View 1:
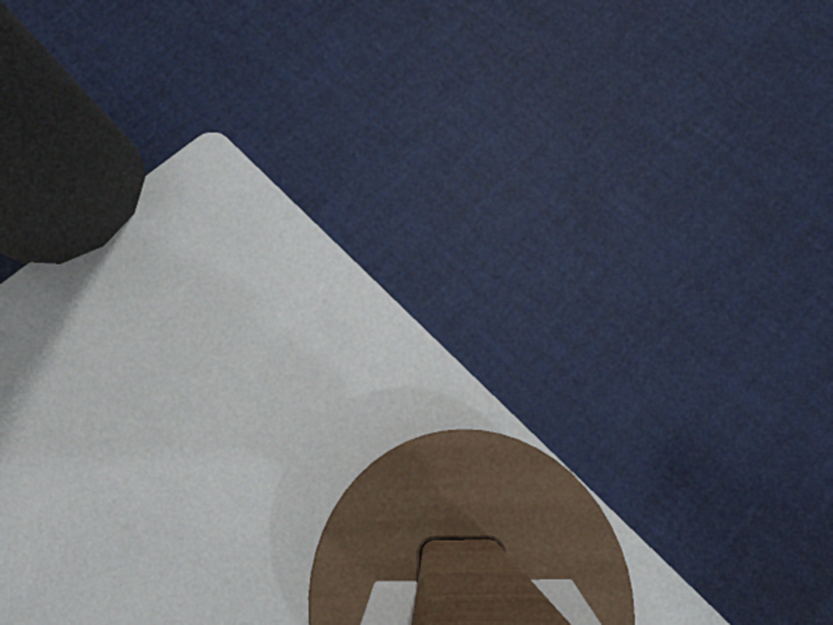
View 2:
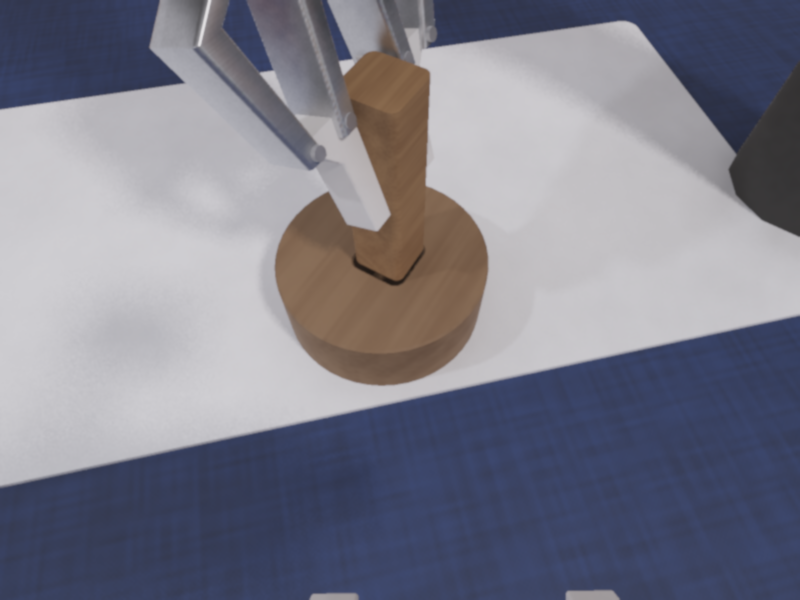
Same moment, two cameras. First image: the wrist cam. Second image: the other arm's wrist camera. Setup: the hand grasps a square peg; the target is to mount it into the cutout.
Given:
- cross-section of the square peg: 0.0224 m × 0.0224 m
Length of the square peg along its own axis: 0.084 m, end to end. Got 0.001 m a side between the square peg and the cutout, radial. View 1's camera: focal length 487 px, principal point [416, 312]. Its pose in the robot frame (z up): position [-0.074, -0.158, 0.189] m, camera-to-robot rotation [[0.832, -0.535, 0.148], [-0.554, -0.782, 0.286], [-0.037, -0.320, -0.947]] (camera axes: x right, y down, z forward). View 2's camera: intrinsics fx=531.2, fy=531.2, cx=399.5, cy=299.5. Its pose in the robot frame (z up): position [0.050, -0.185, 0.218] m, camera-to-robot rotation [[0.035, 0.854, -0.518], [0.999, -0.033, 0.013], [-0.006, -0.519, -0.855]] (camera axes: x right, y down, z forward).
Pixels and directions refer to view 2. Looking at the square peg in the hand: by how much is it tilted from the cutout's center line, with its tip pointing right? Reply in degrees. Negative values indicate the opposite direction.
+0.3

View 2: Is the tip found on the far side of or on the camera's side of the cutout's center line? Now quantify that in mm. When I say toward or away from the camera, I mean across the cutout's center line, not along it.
1 mm to the camera's side

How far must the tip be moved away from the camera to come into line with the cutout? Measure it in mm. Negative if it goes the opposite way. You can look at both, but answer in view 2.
+1

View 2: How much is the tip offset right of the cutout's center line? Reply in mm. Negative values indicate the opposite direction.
+1

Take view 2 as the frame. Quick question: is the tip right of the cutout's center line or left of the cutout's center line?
right
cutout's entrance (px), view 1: [462, 586]
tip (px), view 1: [463, 584]
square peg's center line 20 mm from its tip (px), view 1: [467, 602]
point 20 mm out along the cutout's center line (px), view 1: [466, 603]
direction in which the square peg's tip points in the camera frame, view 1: [0.04, 0.31, 0.95]
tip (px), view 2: [390, 252]
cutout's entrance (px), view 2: [388, 255]
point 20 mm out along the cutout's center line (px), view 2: [387, 225]
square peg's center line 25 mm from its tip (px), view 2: [388, 213]
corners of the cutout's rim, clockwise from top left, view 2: [379, 224], [427, 246], [398, 288], [349, 263]
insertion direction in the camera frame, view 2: [0.01, 0.52, 0.86]
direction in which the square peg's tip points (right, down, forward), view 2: [0.01, 0.52, 0.85]
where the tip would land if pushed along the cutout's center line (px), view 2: [390, 256]
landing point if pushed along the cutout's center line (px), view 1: [462, 582]

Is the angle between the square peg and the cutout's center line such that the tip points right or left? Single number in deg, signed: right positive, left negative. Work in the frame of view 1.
-0.1

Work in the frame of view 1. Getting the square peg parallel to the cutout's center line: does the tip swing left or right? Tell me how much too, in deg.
0.1° right
